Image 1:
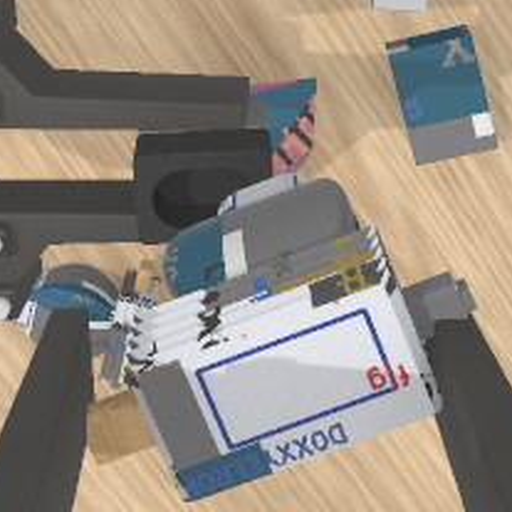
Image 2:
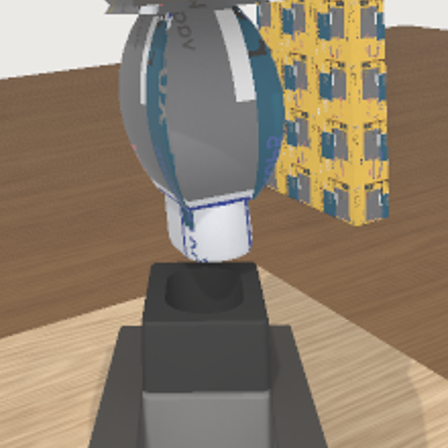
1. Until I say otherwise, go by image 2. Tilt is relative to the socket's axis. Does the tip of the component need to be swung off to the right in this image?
No.

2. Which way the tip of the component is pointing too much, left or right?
It points too much to the right.

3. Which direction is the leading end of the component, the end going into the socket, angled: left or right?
right

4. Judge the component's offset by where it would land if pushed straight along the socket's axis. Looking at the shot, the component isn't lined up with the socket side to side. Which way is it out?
Right

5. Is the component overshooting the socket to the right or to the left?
right

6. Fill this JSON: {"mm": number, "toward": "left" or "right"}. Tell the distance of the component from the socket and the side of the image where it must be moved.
{"mm": 1.1, "toward": "left"}

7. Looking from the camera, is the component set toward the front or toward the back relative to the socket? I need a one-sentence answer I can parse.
It is set toward the back.

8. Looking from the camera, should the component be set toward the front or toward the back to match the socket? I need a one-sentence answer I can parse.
It should be set toward the front.
